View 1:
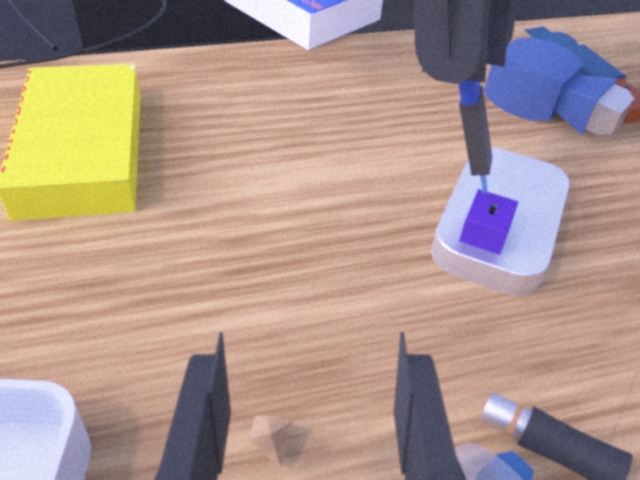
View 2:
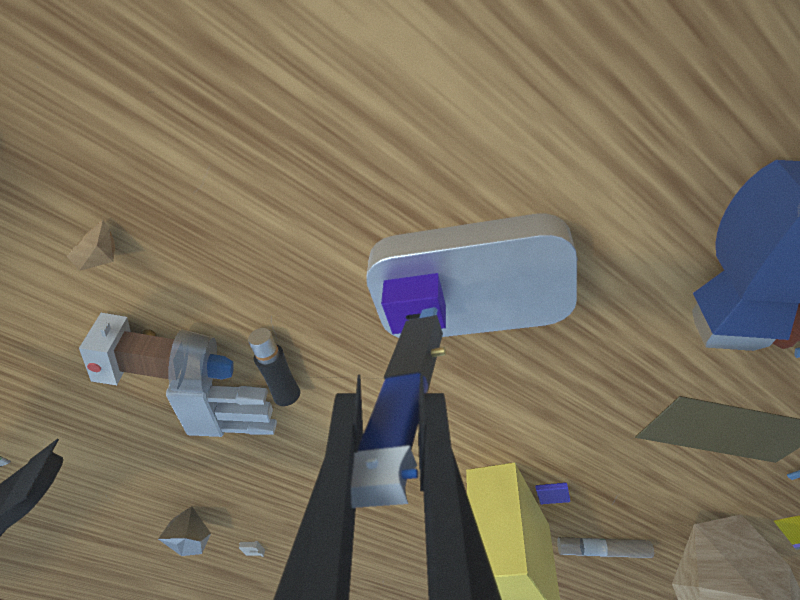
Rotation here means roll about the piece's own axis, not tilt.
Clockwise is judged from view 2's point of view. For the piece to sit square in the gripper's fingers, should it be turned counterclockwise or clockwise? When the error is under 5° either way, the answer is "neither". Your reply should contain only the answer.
Clockwise
